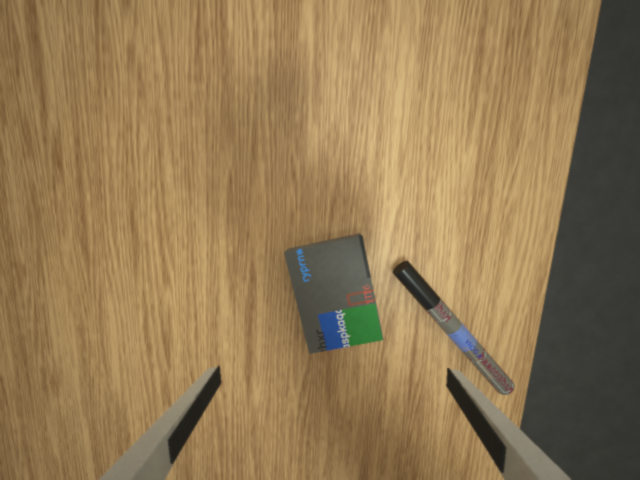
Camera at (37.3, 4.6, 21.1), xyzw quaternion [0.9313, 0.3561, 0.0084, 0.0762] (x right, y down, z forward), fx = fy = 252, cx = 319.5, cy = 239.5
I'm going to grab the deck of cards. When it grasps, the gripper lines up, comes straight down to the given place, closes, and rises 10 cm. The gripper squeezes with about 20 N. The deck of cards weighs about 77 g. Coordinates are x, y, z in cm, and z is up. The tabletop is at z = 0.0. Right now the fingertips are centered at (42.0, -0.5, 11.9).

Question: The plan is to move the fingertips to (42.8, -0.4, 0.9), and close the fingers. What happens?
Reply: It's held firmly, and lifts cleanly.

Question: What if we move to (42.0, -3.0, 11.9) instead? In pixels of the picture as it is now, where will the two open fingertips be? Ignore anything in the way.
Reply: (184, 413) and (401, 417)

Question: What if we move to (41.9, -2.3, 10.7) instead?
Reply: (205, 384) and (403, 386)
